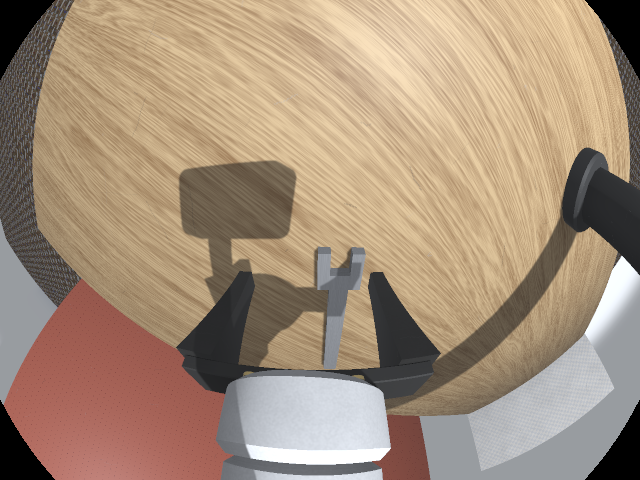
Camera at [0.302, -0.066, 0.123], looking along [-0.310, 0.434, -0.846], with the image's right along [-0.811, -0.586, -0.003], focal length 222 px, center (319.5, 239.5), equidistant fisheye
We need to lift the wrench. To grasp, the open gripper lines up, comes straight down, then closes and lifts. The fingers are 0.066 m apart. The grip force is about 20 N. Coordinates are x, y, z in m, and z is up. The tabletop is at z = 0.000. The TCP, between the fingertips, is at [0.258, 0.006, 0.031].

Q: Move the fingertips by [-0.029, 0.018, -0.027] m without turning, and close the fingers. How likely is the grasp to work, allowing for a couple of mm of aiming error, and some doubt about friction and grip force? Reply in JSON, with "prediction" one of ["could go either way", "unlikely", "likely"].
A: {"prediction": "likely"}

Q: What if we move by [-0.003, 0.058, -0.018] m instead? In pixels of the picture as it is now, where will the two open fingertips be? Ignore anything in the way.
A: [233, 307] and [315, 310]

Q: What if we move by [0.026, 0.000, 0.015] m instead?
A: [203, 273] and [334, 276]

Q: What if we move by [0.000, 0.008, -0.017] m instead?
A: [254, 267] and [356, 268]

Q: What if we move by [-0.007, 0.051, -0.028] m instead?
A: [243, 295] and [324, 297]
